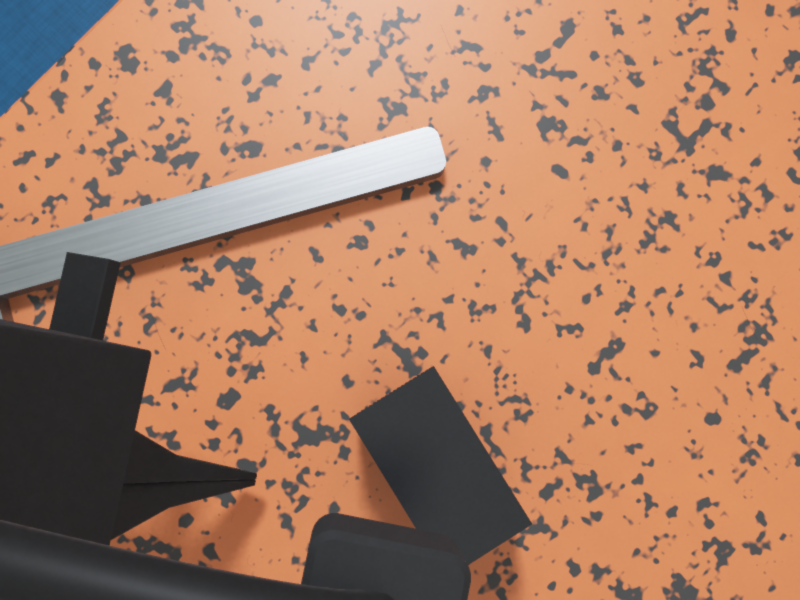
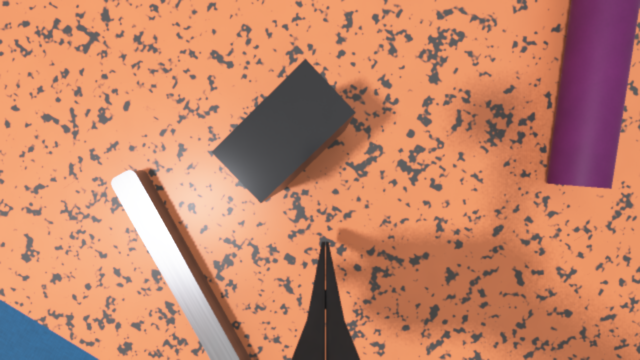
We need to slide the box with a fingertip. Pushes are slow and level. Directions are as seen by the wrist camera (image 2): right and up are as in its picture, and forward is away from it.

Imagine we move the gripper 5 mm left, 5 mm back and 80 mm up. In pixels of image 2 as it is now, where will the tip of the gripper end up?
[317, 122]

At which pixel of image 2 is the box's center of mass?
[291, 139]

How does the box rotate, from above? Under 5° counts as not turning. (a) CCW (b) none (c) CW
a
